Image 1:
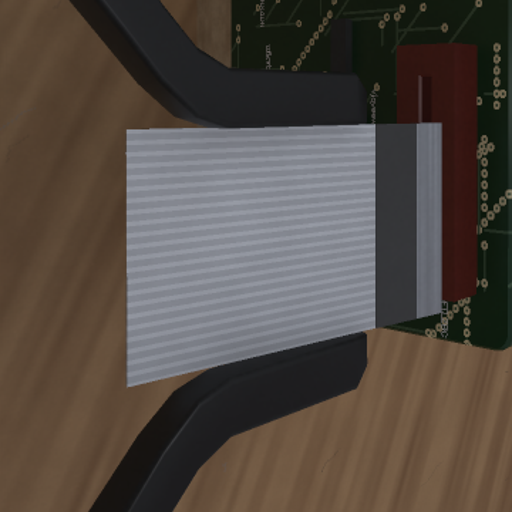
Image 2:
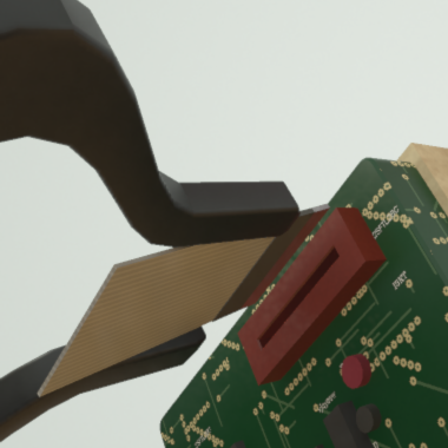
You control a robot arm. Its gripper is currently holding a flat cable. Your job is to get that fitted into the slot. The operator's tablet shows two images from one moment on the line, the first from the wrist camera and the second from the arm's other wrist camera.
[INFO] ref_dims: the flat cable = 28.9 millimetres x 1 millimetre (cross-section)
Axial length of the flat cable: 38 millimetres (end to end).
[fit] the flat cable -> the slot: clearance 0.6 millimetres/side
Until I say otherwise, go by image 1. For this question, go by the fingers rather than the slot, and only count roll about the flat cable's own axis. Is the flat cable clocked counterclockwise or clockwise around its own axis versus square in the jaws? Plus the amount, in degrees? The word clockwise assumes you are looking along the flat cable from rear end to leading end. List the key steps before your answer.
Across its leading end, its midline runs from (440, 310) to (440, 124)
Square in the fingers, that would run from (440, 310) to (440, 124)
So it's rolled about 0°
=> 0°
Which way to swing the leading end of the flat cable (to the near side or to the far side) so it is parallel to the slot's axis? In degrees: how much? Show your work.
Leading end at (440, 217)
30 mm back along its center line: (209, 247)
If it were straight, that would be at (243, 256)
The difference has a component of 43.5 px to the far side
At about 5.22 px/mm, that's 43.5 / 5.22 = 8.3 mm
Its rear end leans asin(8.3 / 30) = 16° that way, so its leading end points to the near side
=> 16° to the far side
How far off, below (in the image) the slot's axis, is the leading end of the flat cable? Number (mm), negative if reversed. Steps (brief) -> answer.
Leading end at (440, 217), slot at (424, 170)
Gap along the axis ≈ 2.5 mm
Pushed straight in, it lands at (452, 215)
Its miss has a component of 48.0 px toward the bottom of the picture
Scale that way ≈ 6.36 px/mm
Offset = 48.0 / 6.36 = 7.5 mm
=> 7.5
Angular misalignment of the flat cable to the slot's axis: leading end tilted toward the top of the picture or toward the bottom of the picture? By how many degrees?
3° down
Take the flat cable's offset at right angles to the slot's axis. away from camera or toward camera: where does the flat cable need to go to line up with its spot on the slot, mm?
away from camera, 4.6 mm
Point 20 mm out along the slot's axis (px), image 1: (310, 183)
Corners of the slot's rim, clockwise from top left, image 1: (419, 76), (429, 76), (429, 265), (419, 264)
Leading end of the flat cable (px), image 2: (289, 255)
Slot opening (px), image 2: (295, 300)
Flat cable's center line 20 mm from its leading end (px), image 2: (196, 290)
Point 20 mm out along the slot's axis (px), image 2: (190, 314)
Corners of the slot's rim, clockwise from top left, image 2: (333, 246), (338, 256), (261, 349), (257, 340)
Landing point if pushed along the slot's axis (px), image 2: (301, 255)
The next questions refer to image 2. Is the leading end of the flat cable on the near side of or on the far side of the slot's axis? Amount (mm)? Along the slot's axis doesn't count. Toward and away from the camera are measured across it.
2.3 mm to the near side
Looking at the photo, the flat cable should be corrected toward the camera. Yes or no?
No
